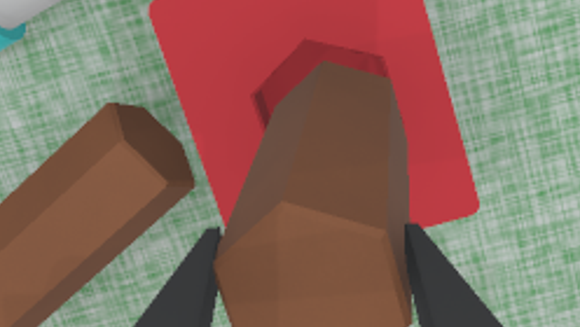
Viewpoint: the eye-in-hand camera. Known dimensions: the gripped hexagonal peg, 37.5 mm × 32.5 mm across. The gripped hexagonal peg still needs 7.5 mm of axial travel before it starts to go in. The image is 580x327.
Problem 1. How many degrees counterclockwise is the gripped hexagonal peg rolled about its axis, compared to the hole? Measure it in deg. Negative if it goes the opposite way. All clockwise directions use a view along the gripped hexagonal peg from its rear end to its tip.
-1

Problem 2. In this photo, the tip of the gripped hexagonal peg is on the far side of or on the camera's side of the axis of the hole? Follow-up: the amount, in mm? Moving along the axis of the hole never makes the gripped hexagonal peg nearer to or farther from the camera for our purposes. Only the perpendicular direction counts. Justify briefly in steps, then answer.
Tip at [341, 122], hole at [328, 112]
Gap along the axis ≈ 7.5 mm
Pushed straight in, it lands at [340, 113]
Its miss has a component of 1.8 px away from the camera
Scale that way ≈ 3.34 px/mm
Offset = 1.8 / 3.34 = 0.5 mm
Final answer: 0.5 mm to the far side

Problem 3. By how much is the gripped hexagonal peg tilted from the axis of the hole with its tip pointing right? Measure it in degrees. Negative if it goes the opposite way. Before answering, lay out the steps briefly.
Tip at [341, 122]
50 mm back along its center line: [327, 204]
If it were straight, that would be at [351, 197]
The difference has a component of 24.9 px left
At about 4.59 px/mm, that's 24.9 / 4.59 = 5.4 mm
Its rear end leans asin(5.4 / 50) = 6° that way, so its tip points right
Final answer: 6
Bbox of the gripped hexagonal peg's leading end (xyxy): [283, 65, 400, 176]
